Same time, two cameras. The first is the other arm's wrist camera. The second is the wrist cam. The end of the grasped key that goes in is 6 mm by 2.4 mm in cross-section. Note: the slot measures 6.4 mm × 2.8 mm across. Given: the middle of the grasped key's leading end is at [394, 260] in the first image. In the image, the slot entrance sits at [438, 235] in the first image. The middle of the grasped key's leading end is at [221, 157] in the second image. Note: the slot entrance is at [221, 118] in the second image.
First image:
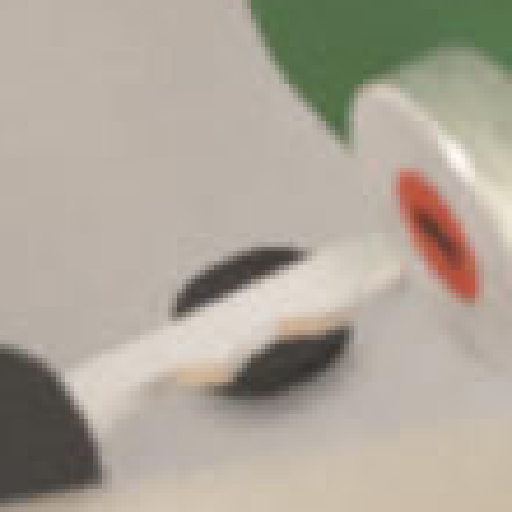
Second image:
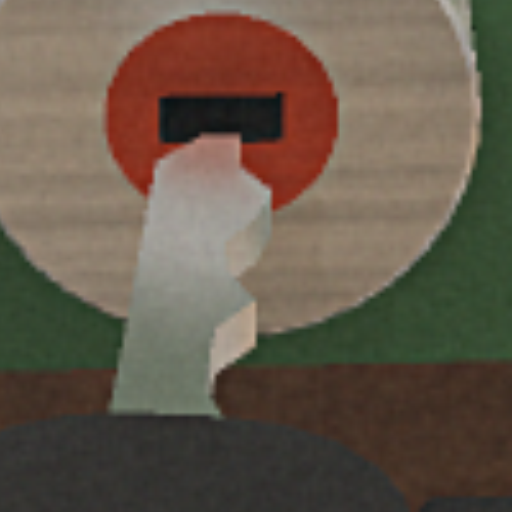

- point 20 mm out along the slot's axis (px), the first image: [220, 354]
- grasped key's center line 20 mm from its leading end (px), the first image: [165, 371]
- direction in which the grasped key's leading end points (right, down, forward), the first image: [0.81, -0.40, 0.42]
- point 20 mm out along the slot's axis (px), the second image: [216, 316]
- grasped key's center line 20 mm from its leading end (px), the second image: [190, 363]
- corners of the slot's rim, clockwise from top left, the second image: [158, 95], [283, 92], [284, 141], [160, 144]
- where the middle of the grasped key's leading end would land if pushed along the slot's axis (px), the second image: [222, 119]
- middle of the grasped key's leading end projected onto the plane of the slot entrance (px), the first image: [438, 236]
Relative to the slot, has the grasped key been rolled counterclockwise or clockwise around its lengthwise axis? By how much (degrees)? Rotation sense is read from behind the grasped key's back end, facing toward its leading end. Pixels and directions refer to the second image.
2° clockwise
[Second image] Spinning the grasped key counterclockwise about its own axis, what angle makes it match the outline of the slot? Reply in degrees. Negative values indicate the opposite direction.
2
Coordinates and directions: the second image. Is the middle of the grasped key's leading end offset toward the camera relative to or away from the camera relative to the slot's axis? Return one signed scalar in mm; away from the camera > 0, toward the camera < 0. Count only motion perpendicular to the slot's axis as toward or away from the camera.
0.0
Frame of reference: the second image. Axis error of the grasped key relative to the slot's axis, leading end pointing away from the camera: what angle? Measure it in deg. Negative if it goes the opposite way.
0
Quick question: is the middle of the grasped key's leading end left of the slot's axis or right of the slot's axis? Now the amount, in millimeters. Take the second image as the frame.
0.0 mm
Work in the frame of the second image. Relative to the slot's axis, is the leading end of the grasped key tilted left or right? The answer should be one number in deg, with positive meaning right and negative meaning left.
3
